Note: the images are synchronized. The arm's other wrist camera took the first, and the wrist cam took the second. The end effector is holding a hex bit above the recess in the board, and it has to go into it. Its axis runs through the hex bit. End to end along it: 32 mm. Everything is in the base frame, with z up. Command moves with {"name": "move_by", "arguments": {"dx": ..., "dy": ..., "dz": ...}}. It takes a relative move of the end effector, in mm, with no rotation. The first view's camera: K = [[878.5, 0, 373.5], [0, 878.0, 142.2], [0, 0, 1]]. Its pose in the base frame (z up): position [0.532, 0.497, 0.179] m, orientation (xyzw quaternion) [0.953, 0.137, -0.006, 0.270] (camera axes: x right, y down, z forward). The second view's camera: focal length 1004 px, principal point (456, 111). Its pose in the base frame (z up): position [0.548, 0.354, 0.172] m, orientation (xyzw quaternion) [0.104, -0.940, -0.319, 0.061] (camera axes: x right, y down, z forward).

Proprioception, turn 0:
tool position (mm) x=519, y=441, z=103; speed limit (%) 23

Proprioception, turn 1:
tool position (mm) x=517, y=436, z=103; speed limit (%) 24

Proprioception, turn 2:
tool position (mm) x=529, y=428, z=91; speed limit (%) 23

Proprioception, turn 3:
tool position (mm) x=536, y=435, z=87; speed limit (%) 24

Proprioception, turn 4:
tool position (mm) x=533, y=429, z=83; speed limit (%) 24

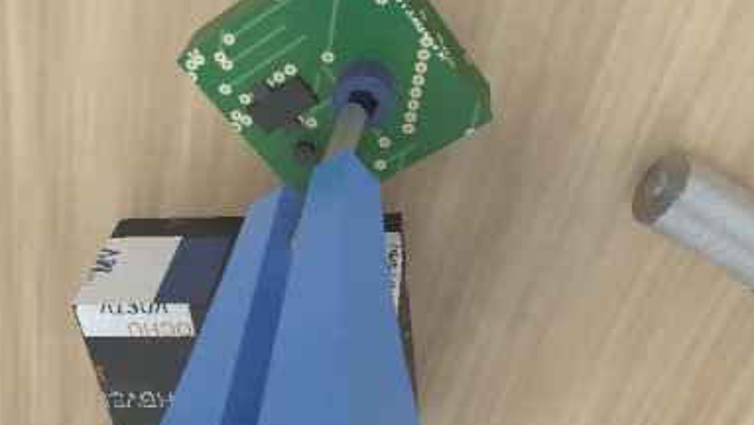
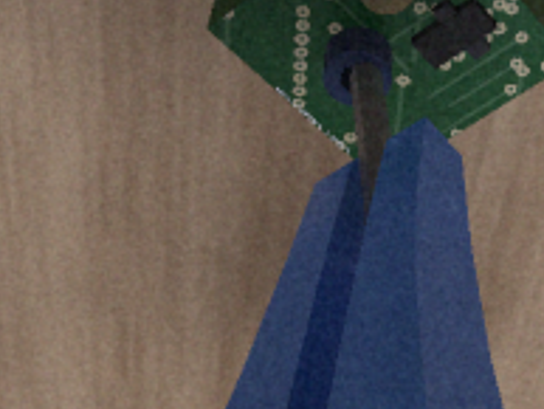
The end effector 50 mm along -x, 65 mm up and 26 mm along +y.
{"name": "move_by", "arguments": {"dx": -50, "dy": 26, "dz": 65}}
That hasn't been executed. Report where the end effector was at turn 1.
x=517, y=436, z=103
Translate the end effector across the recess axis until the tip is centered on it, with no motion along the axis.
{"name": "move_by", "arguments": {"dx": 1, "dy": 2, "dz": 0}}
